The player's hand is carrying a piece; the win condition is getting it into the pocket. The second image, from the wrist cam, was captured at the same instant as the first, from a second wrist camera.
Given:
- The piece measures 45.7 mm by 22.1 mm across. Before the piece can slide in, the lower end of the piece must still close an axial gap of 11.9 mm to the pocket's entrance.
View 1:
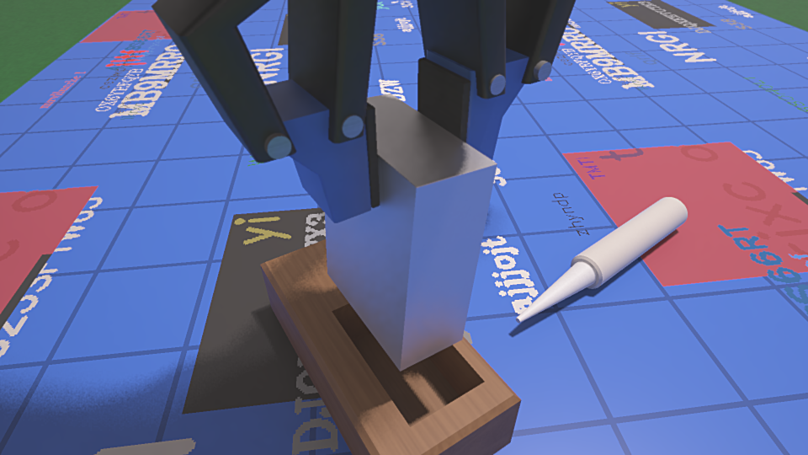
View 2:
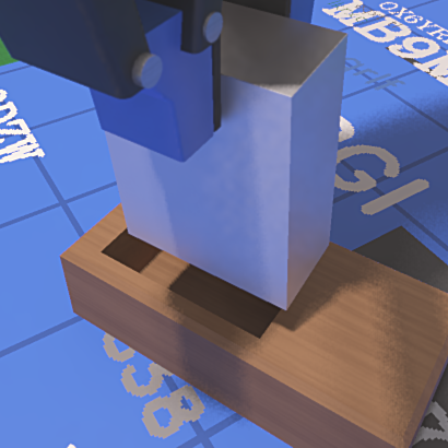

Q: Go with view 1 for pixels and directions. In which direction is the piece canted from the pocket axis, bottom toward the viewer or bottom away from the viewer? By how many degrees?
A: 2 degrees toward

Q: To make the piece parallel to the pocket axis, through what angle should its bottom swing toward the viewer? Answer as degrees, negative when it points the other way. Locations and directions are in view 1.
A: -2

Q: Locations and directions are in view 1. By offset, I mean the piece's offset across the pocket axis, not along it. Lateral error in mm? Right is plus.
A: -3.6 mm

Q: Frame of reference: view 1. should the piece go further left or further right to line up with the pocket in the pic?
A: further right

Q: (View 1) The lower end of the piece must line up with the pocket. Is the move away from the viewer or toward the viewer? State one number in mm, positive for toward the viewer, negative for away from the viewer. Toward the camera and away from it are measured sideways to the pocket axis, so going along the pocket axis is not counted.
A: 6.2

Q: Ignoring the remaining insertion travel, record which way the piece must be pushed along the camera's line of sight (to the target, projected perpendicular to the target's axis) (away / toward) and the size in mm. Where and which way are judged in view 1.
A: Toward, 6.2 mm

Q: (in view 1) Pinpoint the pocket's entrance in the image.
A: [402, 344]

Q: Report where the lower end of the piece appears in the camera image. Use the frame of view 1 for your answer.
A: [390, 304]

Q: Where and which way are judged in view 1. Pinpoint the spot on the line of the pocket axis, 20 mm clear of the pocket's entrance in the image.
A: [402, 301]

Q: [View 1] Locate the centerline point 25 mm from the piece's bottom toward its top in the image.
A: [394, 243]

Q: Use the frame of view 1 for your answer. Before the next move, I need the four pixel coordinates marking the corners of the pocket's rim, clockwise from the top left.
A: [331, 311], [397, 281], [484, 381], [410, 427]

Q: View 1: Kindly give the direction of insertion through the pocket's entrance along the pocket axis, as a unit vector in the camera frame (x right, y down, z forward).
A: [0.00, 0.79, 0.62]

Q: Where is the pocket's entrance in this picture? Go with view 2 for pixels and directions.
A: [204, 259]

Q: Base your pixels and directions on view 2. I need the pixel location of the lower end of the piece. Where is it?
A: [226, 239]

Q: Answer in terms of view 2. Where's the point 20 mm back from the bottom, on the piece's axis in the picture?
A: [222, 182]

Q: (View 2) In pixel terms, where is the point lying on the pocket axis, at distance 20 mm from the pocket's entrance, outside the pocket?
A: [202, 204]

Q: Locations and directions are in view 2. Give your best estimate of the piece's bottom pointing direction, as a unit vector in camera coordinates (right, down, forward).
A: [0.05, 0.75, 0.66]

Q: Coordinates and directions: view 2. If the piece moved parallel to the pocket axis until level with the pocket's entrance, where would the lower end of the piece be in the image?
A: [226, 270]

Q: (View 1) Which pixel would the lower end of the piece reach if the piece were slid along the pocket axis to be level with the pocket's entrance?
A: [391, 329]

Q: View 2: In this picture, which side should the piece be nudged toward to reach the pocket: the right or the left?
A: It should be nudged toward the left.

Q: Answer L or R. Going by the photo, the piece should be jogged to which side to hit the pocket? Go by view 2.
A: L
